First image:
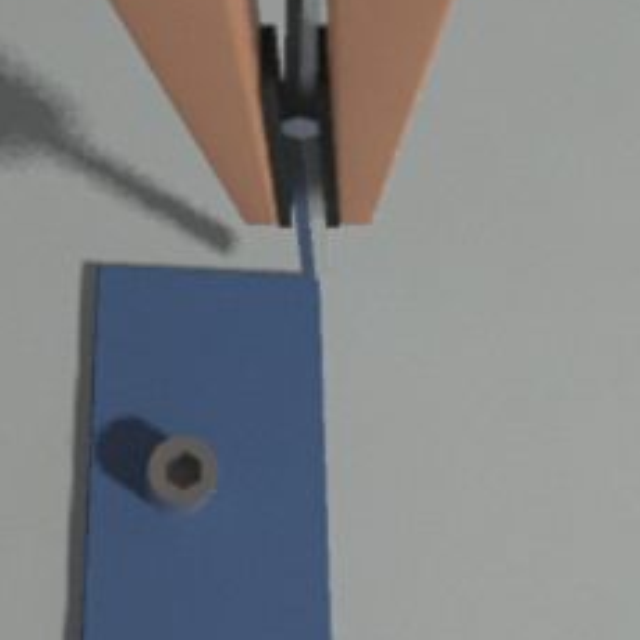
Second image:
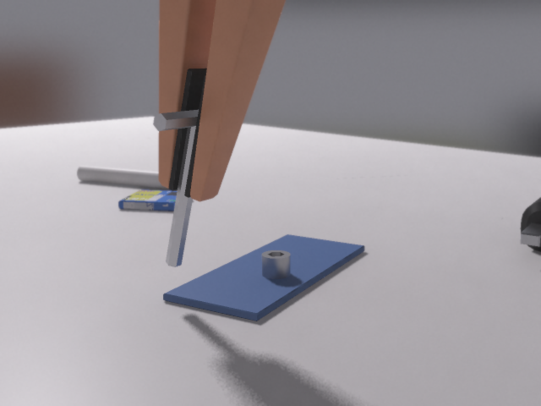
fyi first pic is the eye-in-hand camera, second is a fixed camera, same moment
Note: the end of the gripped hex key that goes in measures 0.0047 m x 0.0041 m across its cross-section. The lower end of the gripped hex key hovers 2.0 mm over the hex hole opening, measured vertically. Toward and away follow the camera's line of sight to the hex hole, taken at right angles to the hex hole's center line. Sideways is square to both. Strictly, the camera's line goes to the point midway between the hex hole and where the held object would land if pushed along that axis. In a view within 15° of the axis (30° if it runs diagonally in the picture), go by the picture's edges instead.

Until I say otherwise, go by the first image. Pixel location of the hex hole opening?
(183, 470)
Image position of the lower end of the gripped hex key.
(316, 265)
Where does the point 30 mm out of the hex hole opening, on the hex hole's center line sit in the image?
(213, 399)
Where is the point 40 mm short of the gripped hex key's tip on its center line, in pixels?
(303, 126)
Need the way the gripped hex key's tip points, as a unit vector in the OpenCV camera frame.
[0.00, 0.42, 0.91]
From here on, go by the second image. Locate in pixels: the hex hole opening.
(276, 254)
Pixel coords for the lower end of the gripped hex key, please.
(173, 264)
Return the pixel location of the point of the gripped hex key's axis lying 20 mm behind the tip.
(184, 200)
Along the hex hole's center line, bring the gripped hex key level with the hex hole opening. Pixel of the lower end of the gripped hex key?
(173, 270)
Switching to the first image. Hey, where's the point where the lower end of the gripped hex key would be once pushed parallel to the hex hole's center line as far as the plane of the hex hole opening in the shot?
(313, 270)
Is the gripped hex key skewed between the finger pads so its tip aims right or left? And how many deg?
0°
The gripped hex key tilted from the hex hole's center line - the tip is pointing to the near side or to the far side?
Far side
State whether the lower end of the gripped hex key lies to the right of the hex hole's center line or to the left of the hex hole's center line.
Right
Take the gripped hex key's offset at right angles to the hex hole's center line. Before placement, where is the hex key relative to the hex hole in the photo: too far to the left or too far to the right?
It's too far to the right.
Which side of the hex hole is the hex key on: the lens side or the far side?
the far side
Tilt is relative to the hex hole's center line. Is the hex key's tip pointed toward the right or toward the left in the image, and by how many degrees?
Toward the right, 12°
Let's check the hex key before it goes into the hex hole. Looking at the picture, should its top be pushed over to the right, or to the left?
Right
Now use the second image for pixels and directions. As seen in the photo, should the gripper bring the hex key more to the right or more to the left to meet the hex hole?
It should bring it more to the right.
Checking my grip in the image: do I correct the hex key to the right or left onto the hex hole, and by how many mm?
Right, 31.0 mm
